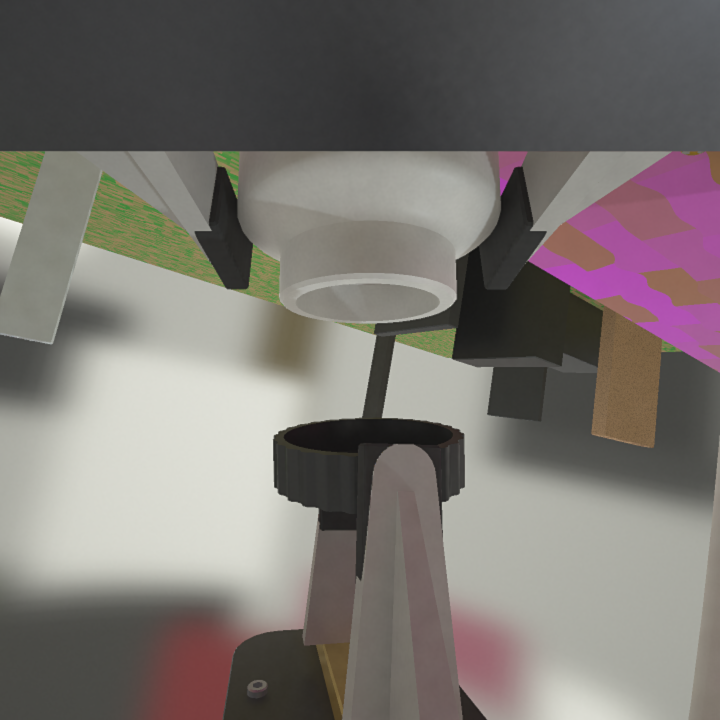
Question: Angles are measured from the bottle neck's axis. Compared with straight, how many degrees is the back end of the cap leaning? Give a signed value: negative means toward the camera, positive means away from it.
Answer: +8°
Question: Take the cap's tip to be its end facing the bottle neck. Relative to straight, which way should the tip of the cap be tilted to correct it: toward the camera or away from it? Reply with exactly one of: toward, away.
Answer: away
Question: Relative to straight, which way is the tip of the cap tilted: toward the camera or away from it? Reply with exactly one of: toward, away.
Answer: toward
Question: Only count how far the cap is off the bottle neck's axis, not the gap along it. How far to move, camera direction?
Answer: 11.4 mm toward the camera.
